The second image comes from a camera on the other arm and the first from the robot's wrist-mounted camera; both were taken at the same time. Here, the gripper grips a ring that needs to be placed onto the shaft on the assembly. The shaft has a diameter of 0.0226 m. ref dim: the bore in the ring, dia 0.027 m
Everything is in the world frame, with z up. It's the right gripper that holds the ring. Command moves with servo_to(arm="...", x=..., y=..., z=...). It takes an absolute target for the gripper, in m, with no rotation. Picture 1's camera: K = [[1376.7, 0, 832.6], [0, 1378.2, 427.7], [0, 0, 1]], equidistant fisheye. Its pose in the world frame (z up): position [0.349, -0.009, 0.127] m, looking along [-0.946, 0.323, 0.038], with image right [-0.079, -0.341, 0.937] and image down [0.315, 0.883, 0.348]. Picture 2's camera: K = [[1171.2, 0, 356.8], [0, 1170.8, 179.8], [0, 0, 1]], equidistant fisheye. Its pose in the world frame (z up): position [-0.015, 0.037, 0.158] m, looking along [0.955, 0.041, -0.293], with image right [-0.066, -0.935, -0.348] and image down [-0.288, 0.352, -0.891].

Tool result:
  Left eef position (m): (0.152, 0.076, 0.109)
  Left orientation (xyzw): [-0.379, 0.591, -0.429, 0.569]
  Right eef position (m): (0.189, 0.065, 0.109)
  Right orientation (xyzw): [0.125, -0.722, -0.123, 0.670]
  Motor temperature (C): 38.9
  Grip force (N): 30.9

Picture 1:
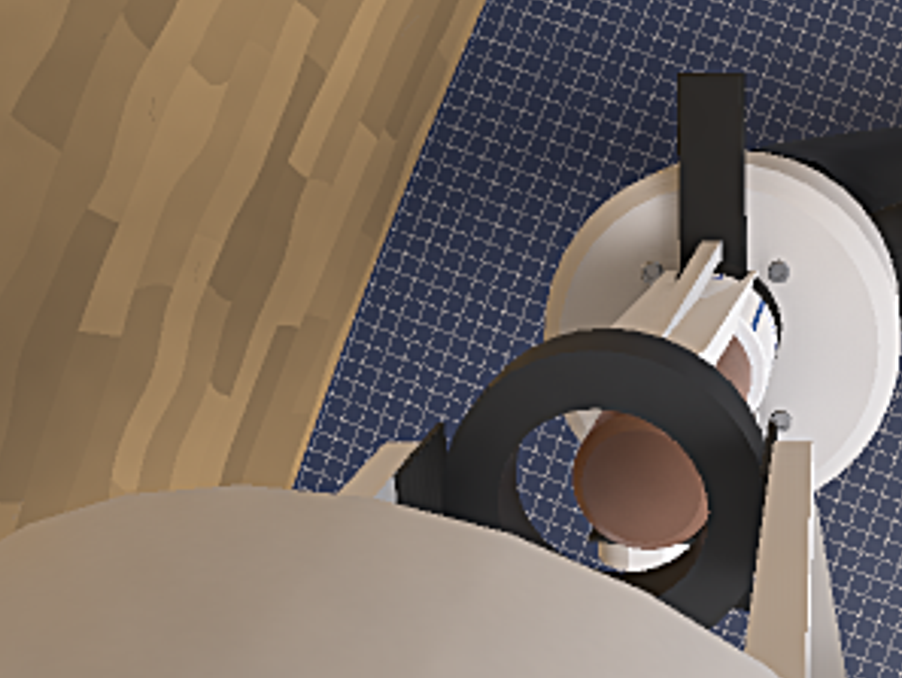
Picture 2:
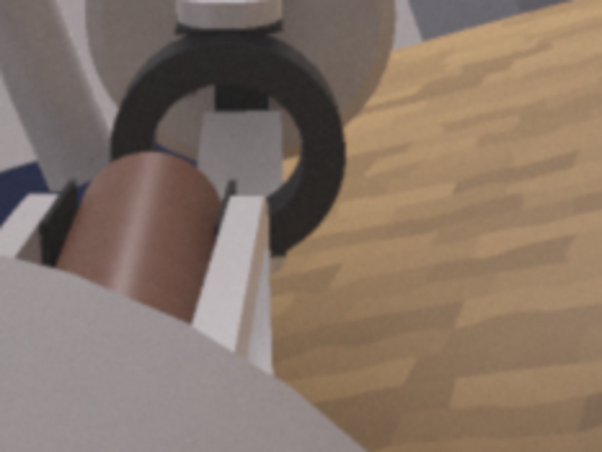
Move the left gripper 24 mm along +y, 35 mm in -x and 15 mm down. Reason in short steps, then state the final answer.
Now at (0.152, 0.076, 0.109)
Move by (-0.035, 0.024, -0.015)
x: 0.152 - 0.035 = 0.117
y: 0.076 + 0.024 = 0.100
z: 0.109 - 0.015 = 0.094
Final answer: servo_to(arm="left", x=0.117, y=0.100, z=0.094)
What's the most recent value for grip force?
30.9 N
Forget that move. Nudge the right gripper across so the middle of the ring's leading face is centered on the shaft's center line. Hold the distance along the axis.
servo_to(arm="right", x=0.189, y=0.076, z=0.112)
